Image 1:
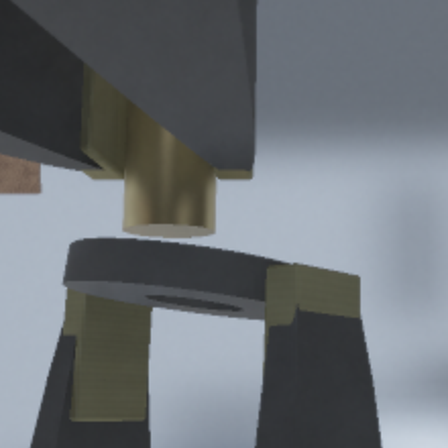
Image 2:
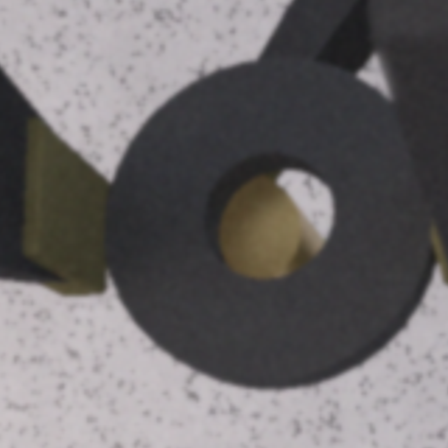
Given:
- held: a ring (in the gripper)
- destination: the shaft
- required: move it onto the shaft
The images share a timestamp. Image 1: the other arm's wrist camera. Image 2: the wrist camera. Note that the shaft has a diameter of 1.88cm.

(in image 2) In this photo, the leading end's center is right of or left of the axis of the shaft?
Right
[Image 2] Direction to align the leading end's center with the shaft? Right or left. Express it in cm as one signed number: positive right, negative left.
-0.76
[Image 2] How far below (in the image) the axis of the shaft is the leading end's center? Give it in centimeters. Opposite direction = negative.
0.17
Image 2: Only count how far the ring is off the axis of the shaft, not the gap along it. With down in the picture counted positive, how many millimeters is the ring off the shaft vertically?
1.7 mm
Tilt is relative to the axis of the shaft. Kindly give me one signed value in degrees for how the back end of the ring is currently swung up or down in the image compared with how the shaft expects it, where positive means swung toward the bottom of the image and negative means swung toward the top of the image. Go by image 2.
-6°
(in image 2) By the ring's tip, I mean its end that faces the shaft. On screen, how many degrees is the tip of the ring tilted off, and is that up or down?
6°, down
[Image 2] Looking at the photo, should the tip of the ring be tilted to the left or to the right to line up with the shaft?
To the left.
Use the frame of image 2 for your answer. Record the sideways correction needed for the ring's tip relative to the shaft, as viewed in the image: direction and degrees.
Left, 4°
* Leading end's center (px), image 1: [200, 264]
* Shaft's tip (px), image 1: [169, 231]
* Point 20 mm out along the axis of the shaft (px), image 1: [166, 330]
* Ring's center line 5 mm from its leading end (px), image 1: [196, 289]
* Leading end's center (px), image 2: [281, 230]
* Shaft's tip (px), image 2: [243, 229]
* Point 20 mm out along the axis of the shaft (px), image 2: [213, 201]
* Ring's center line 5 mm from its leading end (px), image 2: [272, 220]
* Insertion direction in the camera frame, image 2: [0.02, 0.12, 0.99]
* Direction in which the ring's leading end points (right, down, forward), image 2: [0.09, 0.22, 0.97]
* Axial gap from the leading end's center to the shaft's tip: 0.72 cm
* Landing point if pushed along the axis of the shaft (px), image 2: [289, 239]
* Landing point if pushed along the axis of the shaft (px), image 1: [201, 229]
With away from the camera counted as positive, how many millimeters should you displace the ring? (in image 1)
4.4 mm
